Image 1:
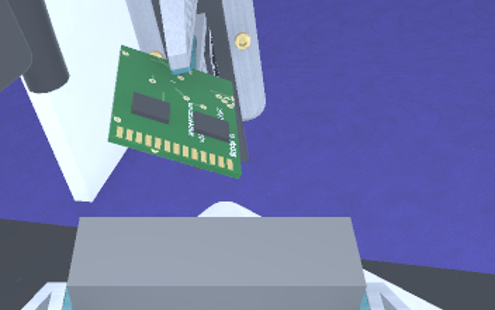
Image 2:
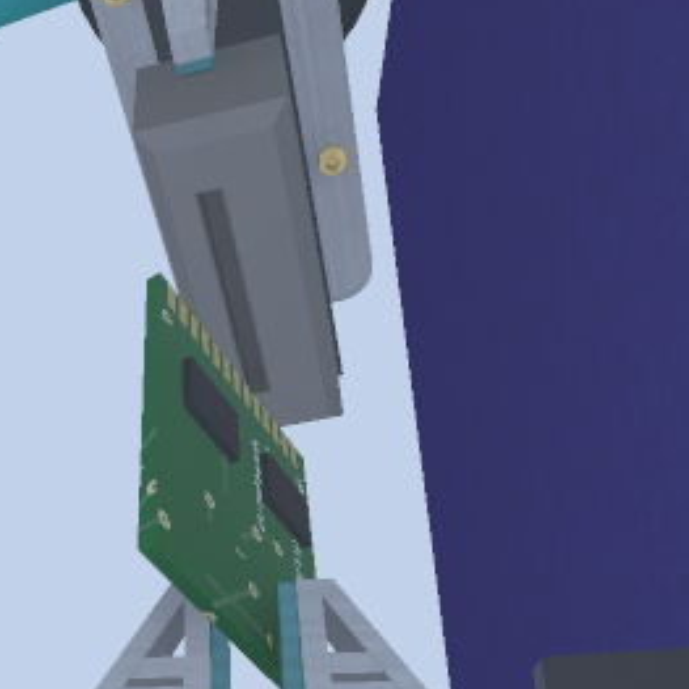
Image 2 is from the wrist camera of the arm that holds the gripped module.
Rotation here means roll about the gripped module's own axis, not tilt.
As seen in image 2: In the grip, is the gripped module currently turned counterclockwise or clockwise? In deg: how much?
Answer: 32 degrees counterclockwise
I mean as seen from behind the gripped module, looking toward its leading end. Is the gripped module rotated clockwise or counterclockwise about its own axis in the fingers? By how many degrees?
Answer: 32 degrees counterclockwise
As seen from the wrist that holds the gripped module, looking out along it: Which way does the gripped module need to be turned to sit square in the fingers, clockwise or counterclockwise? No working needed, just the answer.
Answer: clockwise
